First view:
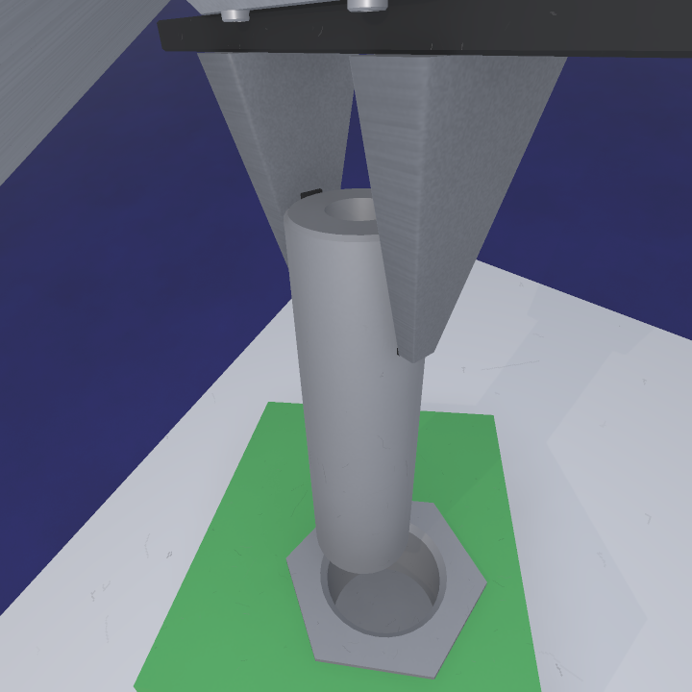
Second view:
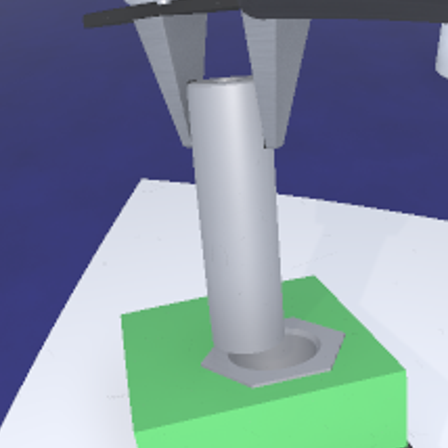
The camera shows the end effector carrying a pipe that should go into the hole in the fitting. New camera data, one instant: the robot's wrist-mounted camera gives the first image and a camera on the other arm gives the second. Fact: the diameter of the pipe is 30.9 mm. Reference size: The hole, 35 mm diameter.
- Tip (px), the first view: (362, 528)
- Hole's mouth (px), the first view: (382, 569)
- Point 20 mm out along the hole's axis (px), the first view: (381, 529)
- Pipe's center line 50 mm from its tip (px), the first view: (361, 419)
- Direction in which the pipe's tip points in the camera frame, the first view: [0.03, 0.82, 0.57]
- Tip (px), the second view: (248, 336)
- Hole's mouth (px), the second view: (274, 347)
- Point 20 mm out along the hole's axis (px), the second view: (268, 303)
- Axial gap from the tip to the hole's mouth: 1.5 mm
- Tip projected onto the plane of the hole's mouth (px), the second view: (249, 339)
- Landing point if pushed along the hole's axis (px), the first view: (362, 531)
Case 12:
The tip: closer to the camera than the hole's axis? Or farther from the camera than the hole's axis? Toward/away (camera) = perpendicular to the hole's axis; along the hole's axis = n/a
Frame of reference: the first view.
Farther
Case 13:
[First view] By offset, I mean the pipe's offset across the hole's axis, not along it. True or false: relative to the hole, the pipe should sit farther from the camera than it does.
False
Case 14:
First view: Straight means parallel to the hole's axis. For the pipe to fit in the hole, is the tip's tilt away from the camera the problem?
Yes
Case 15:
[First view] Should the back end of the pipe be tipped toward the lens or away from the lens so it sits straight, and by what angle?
Away from the lens, 3°
